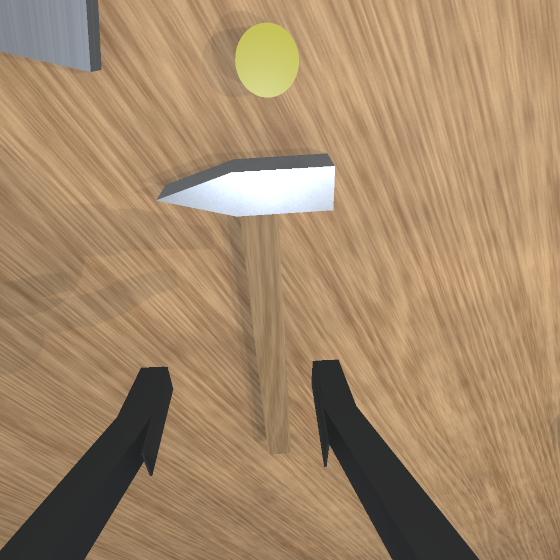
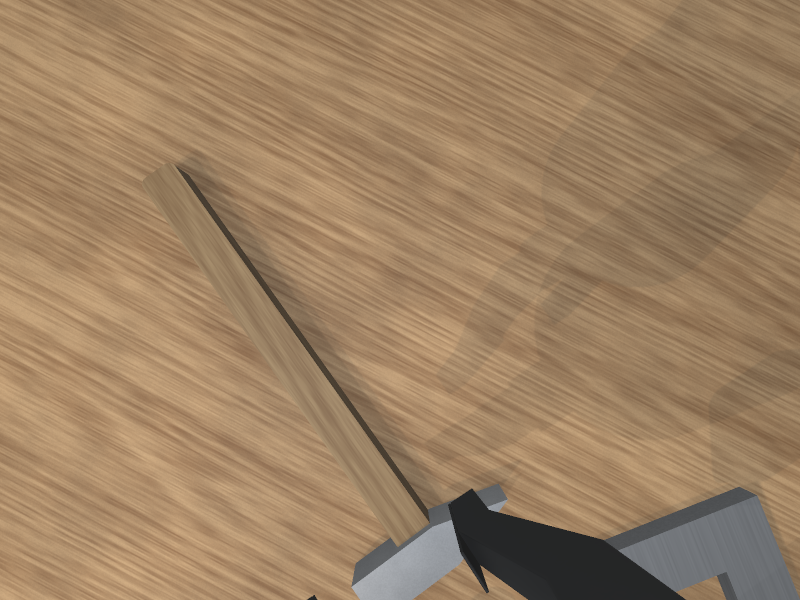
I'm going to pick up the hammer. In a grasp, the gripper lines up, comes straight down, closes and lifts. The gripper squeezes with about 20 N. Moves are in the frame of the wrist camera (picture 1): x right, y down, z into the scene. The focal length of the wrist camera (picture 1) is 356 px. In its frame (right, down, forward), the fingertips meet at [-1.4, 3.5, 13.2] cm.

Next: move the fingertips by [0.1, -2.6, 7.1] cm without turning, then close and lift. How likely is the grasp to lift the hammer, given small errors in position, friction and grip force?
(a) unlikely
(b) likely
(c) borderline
a
